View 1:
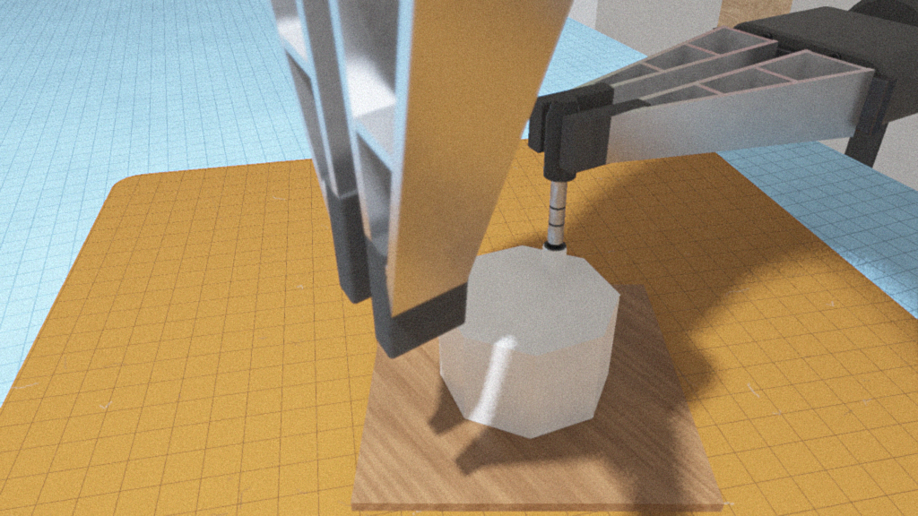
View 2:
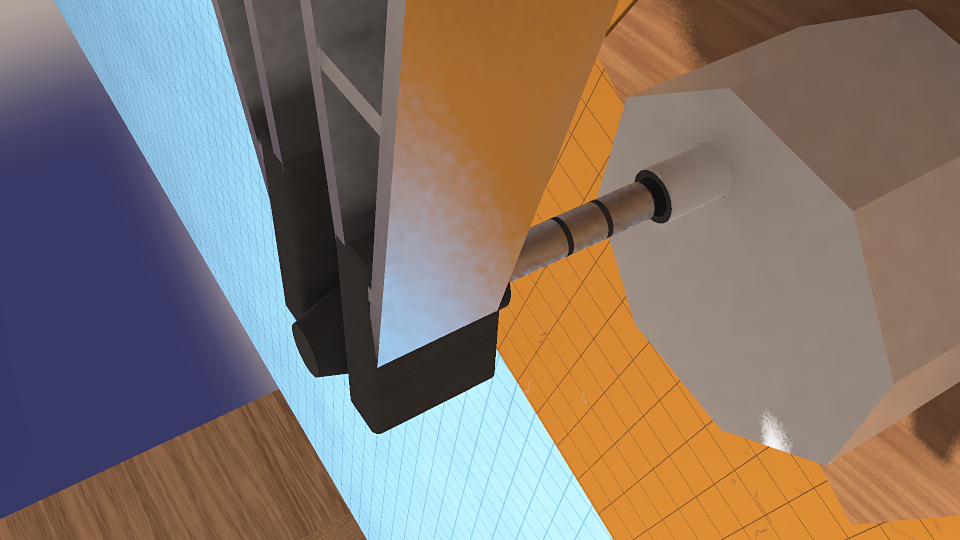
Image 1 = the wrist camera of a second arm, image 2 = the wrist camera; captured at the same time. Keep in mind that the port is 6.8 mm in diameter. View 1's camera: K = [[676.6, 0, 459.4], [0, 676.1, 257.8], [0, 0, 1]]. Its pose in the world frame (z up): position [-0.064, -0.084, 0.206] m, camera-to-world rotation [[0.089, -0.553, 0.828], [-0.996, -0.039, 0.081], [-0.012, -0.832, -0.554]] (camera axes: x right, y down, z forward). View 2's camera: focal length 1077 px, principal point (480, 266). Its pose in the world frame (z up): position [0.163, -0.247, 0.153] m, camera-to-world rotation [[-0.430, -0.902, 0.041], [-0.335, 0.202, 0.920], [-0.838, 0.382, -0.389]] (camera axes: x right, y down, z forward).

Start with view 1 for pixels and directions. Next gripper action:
It's lined up and straight, so slide it straight in.
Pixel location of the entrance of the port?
(554, 245)
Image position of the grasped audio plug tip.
(555, 242)
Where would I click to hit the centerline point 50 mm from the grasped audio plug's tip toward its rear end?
(563, 125)
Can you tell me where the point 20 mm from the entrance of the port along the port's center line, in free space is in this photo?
(558, 201)
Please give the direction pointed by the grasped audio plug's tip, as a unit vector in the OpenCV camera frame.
[0.02, 0.84, 0.55]
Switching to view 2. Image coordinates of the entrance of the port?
(652, 196)
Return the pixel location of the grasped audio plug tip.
(646, 198)
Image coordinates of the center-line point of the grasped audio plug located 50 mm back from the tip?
(368, 322)
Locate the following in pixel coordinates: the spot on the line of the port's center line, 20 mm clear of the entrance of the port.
(550, 243)
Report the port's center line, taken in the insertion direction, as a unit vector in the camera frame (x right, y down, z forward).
[0.84, -0.38, 0.39]
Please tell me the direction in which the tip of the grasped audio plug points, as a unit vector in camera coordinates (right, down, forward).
[0.84, -0.37, 0.38]
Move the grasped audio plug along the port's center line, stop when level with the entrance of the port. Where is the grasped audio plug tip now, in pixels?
(652, 195)
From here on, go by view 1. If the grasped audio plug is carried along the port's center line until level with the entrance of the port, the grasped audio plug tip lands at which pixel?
(554, 244)
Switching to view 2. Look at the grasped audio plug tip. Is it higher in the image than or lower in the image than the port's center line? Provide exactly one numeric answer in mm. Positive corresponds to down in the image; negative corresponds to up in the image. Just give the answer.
-0.2
